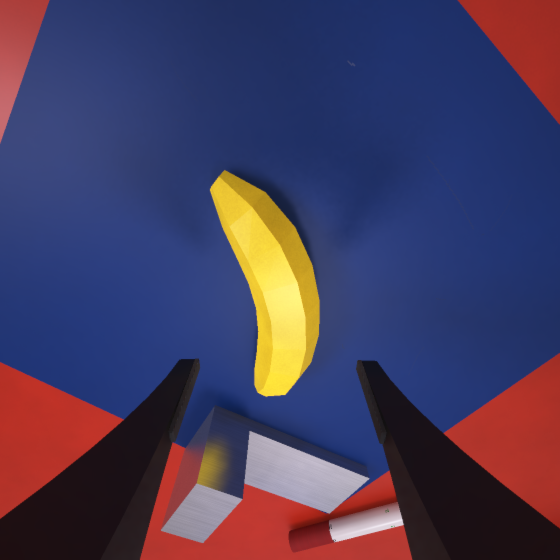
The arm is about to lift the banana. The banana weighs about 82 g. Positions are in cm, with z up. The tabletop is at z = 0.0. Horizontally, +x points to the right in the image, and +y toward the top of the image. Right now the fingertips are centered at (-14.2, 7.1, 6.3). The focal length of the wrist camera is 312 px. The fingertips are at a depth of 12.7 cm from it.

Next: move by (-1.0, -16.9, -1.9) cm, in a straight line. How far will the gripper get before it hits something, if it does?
About 9.3 cm

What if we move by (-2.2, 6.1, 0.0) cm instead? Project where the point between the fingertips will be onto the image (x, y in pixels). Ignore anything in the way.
(208, 214)

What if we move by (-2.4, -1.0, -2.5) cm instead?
(229, 345)

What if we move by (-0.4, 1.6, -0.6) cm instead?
(269, 322)

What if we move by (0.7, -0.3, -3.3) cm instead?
(293, 324)
